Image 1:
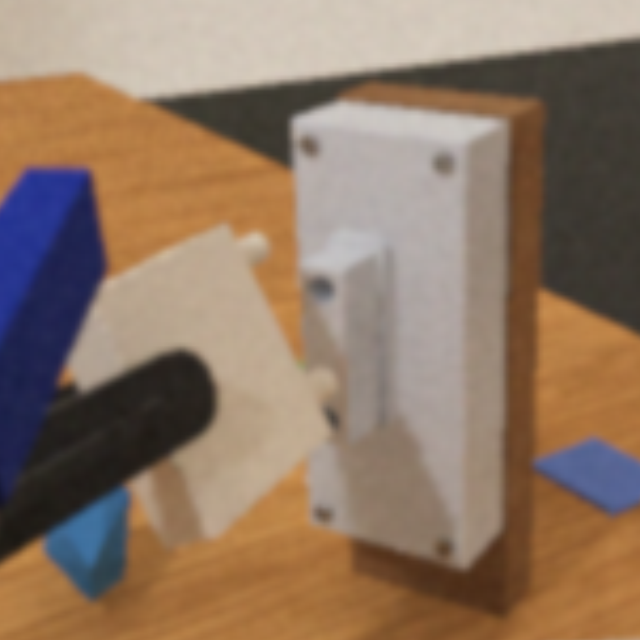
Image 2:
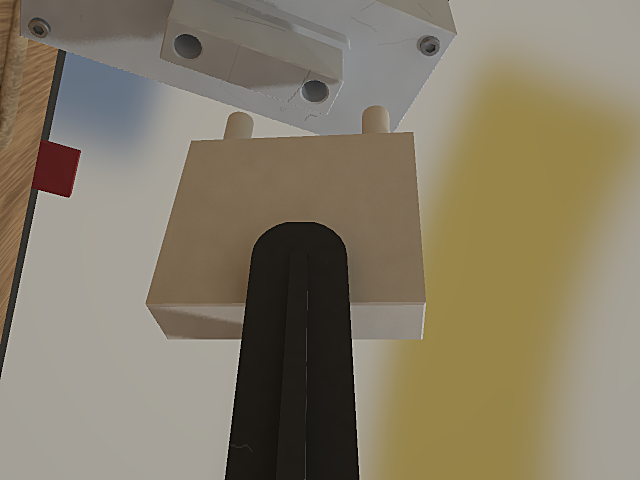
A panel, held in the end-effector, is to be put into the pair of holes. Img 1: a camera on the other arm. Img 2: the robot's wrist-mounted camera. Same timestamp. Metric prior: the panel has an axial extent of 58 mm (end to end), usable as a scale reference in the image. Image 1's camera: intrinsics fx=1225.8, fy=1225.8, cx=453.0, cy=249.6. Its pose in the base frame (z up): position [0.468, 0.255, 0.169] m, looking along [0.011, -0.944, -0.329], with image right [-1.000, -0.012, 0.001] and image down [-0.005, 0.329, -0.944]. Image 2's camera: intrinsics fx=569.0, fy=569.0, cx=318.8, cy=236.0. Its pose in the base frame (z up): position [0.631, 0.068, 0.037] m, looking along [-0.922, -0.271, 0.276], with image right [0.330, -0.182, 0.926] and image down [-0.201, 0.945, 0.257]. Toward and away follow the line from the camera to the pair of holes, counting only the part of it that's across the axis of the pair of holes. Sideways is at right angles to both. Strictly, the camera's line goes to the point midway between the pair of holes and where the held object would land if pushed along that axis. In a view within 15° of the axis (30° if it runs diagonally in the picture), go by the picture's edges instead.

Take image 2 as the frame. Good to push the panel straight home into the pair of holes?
No. Swing the panel's rear end 3 deg toward the camera, pivoting on its leading end. Twist it 28 deg clockwise, as seen from its rear end. Shift the panel 14.6 mm left and 3.5 mm toward the camera. Then slide it straight in.

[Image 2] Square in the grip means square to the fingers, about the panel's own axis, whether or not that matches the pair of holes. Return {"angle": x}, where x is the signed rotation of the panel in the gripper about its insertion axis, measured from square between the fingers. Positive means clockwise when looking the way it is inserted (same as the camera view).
{"angle": -5}

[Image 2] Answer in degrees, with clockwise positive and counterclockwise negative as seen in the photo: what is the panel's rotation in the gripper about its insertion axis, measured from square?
-5°
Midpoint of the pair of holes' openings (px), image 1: (323, 356)
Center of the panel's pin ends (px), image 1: (292, 313)
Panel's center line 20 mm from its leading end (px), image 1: (242, 348)
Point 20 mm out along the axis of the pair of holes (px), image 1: (274, 389)
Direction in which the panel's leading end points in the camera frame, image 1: [0.41, -0.32, 0.86]
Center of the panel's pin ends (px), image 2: (307, 117)
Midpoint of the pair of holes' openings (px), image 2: (253, 70)
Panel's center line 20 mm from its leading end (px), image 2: (301, 175)
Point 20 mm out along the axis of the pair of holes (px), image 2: (245, 120)
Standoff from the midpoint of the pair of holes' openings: 11.6 mm
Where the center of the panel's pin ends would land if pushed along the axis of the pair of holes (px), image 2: (308, 89)
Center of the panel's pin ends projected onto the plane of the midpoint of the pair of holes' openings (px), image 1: (321, 296)
